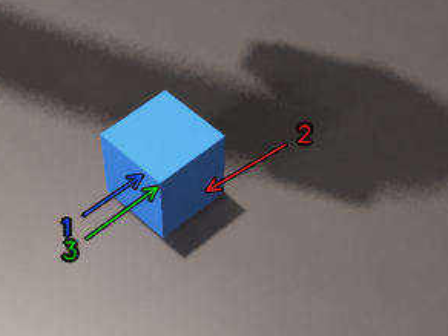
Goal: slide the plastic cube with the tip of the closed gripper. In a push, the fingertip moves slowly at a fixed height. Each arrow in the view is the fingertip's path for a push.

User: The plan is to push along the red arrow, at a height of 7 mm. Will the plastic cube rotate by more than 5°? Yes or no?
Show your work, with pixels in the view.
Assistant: The push goes from [285, 144] to [207, 190].
In the view, it goes mostly left.
The center of mass is at [164, 164]. Projected to the push's height, it's at [165, 183].
The push's line passes below the center of mass.
Pushing left, below the center of mass, turns it clockwise.
Answer: Yes
